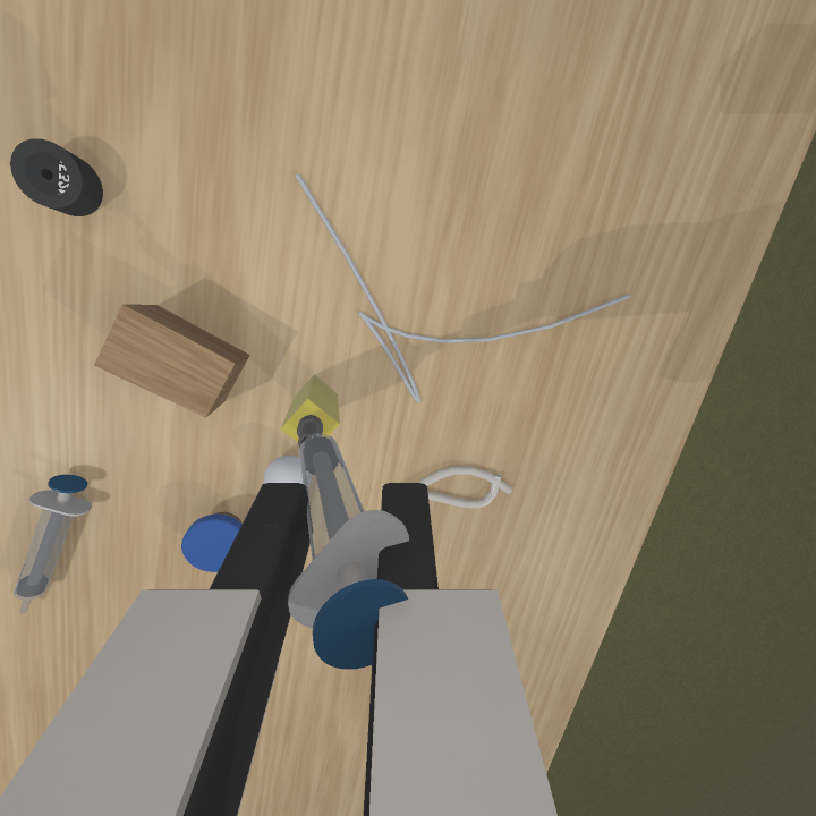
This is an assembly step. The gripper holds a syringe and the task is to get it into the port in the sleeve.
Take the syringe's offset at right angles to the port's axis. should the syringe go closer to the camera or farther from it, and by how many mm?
farther from the camera, 3 mm

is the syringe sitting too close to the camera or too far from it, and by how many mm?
too close to the camera, 3 mm

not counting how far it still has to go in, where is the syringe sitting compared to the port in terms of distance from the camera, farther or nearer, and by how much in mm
nearer, 3 mm

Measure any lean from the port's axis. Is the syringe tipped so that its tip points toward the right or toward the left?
Its tip points toward the left.

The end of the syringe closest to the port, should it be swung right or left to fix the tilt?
It should be swung right.

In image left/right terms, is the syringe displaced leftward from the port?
No

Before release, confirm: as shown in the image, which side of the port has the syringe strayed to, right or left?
Right

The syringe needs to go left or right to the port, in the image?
Left
